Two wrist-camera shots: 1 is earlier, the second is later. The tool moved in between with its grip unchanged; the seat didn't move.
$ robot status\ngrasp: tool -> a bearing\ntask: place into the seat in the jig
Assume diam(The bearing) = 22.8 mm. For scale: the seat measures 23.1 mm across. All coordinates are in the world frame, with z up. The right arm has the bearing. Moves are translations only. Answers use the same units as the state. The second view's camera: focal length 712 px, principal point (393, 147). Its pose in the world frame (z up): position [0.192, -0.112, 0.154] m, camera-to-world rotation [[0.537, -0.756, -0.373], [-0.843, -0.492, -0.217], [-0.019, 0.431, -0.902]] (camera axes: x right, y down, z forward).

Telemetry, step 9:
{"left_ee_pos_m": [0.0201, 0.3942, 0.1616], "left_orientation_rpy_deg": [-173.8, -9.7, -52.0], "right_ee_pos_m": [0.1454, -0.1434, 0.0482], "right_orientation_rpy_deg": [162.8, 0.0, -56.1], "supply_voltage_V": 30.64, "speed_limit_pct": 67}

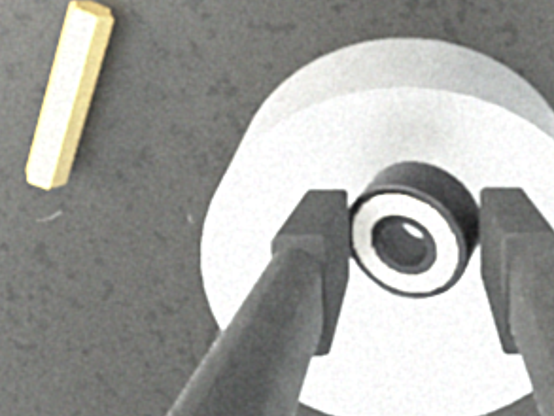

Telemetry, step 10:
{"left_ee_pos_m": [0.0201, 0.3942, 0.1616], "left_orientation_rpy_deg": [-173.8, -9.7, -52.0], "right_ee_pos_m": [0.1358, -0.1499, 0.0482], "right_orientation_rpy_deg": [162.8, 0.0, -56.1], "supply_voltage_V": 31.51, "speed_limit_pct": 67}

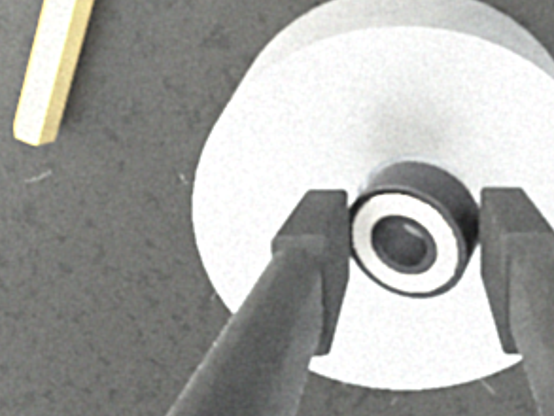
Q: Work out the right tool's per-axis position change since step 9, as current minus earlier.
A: [-0.0096, -0.0065, 0.0000]
